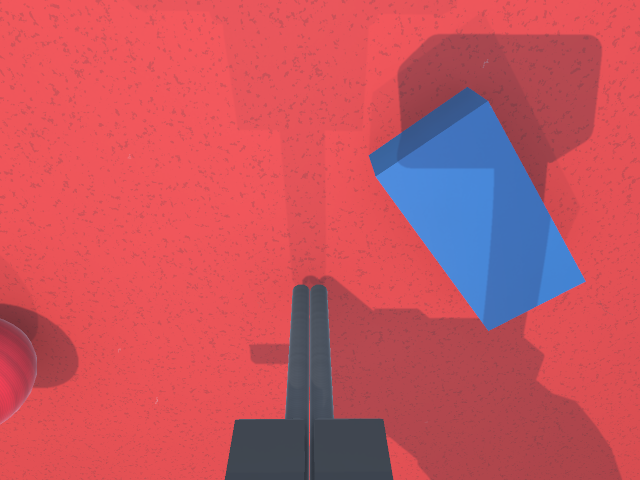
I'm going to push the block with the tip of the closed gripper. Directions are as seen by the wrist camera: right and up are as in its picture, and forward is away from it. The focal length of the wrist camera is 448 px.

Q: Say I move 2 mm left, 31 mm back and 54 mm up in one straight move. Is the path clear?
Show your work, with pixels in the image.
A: Path of the gripper's tip: (309, 301) to (300, 132)
Height above the table: 9 mm to 9 mm
Nothing is in the way.
Answer: Yes.
